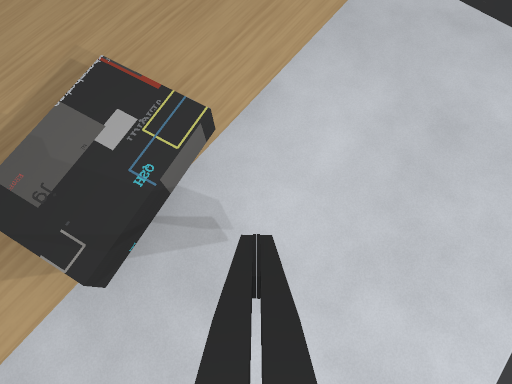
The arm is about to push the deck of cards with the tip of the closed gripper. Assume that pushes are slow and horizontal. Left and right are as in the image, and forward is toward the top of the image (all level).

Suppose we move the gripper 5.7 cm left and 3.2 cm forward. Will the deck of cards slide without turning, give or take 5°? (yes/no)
yes
